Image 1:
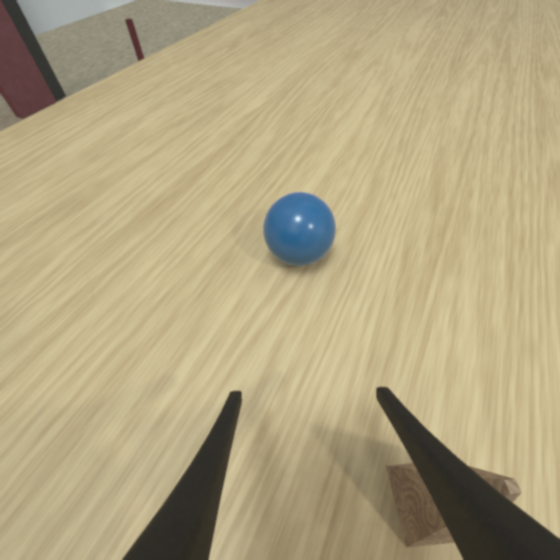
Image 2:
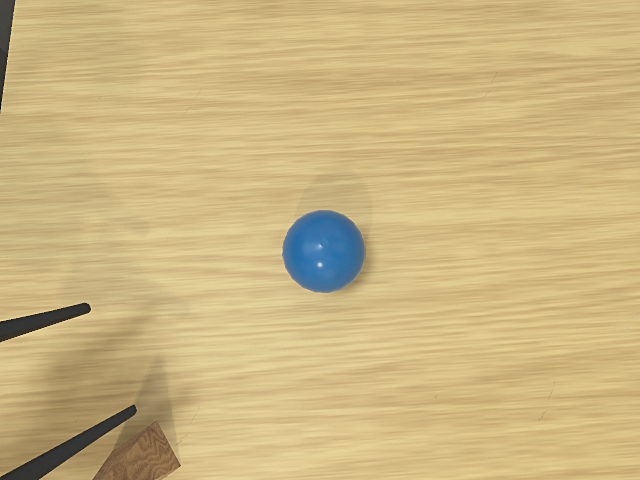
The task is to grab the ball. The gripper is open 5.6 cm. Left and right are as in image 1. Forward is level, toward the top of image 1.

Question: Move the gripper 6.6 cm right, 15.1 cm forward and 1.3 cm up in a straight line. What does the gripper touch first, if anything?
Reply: Nothing
